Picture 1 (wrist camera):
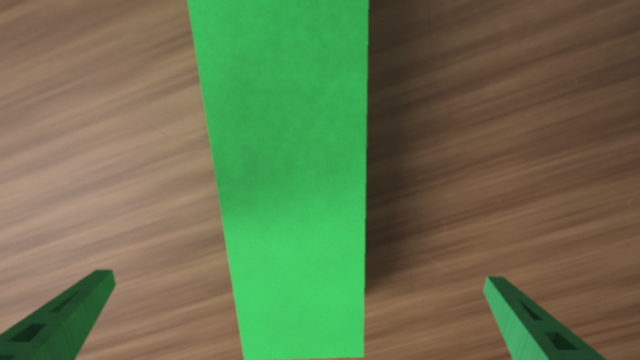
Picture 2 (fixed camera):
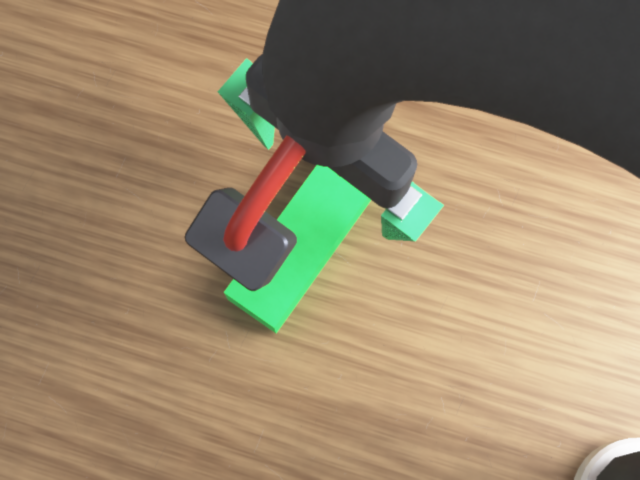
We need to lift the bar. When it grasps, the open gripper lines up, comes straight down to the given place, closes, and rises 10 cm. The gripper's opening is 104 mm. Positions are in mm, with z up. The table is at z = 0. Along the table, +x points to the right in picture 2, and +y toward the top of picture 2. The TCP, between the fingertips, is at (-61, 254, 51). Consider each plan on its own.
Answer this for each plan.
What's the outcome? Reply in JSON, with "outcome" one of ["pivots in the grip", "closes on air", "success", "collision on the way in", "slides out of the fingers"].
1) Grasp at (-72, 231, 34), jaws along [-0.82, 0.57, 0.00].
{"outcome": "closes on air"}
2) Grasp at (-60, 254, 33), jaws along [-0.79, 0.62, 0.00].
{"outcome": "closes on air"}
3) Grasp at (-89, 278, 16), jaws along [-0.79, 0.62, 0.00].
{"outcome": "collision on the way in"}
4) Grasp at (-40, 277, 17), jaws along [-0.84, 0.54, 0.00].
{"outcome": "success"}
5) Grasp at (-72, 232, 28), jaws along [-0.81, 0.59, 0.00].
{"outcome": "success"}
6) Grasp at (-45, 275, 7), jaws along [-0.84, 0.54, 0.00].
{"outcome": "success"}
